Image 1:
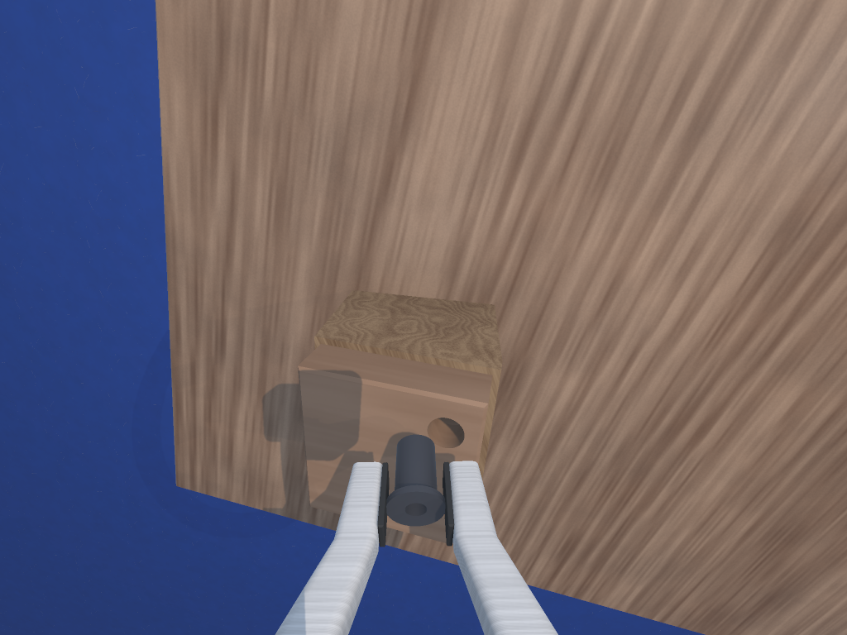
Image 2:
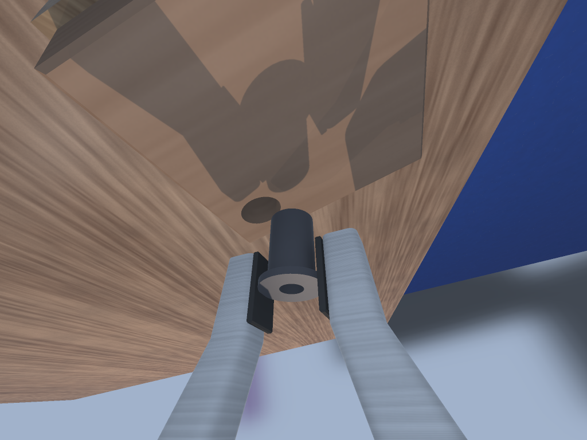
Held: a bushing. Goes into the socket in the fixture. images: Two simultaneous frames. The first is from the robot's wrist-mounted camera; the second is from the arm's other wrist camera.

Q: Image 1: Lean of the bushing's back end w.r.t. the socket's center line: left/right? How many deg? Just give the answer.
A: 16.3° right
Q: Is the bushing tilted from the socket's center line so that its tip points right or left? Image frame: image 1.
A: left
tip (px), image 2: x=291, y=222
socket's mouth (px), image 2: x=261, y=210
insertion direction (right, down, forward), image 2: [-0.29, -0.77, 0.57]
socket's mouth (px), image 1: x=445, y=433
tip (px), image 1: x=415, y=447
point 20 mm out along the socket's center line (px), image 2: x=276, y=262
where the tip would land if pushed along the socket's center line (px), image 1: x=422, y=428
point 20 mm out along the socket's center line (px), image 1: x=433, y=476
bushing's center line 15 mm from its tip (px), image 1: x=415, y=488
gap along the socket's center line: 0.97 cm
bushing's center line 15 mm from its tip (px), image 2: x=291, y=265
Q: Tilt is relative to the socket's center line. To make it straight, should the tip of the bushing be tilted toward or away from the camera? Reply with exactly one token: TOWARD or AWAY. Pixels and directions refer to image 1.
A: AWAY
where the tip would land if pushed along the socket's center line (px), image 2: x=283, y=199
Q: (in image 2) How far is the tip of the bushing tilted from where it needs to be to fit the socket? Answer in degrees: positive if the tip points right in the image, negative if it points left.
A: +16.6°
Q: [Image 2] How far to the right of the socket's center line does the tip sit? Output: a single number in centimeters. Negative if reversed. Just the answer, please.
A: 0.81
